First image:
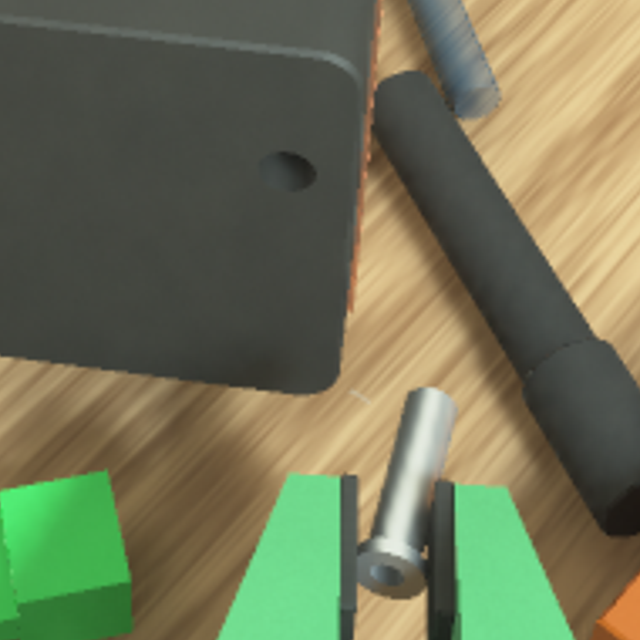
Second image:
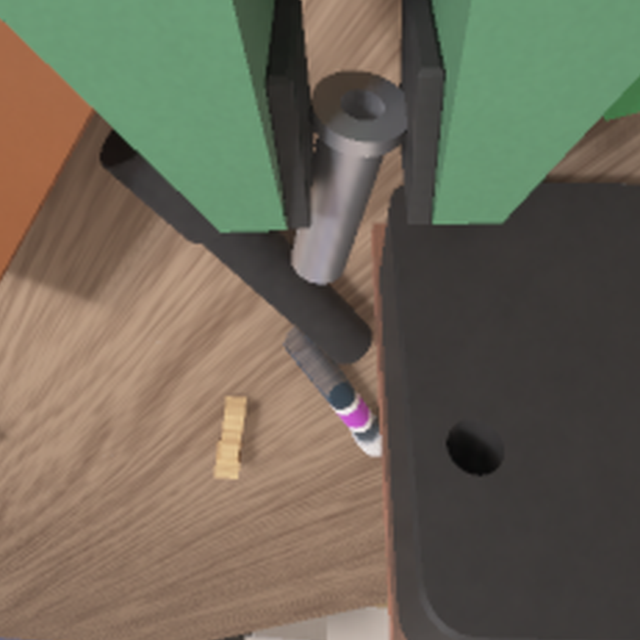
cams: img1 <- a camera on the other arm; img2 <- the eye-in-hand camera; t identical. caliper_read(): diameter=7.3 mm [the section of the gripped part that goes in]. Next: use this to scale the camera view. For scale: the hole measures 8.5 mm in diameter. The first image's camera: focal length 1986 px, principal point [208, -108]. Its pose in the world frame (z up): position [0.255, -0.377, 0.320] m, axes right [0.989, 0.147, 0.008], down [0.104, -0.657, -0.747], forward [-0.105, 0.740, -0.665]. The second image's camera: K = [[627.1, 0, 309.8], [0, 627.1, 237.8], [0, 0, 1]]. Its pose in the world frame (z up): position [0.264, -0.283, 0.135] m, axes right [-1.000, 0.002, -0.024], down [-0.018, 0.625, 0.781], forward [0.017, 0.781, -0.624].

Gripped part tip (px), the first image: [431, 405]
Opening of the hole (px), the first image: [286, 171]
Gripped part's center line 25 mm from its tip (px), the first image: [392, 557]
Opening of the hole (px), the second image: [475, 446]
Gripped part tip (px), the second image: [319, 259]
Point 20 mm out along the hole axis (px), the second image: [508, 387]
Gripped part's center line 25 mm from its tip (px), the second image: [356, 125]
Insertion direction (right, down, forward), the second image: [0.00, 0.62, 0.78]
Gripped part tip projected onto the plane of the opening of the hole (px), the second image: [317, 353]
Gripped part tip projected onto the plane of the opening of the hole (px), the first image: [442, 256]
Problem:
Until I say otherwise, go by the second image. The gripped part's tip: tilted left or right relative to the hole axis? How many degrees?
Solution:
Left, 9 degrees
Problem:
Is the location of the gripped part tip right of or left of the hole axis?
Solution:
Left
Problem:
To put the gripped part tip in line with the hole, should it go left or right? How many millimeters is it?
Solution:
Right, 26.9 mm
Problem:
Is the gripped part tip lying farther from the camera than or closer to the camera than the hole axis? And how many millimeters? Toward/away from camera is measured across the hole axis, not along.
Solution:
Farther, 8.0 mm
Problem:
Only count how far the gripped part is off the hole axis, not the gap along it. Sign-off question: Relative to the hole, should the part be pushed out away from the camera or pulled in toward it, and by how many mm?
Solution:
In toward the camera, 8.0 mm
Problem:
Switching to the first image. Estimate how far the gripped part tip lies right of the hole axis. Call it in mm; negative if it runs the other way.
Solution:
23.9
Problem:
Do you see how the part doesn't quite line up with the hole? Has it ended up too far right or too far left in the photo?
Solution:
It's ended up too far right.
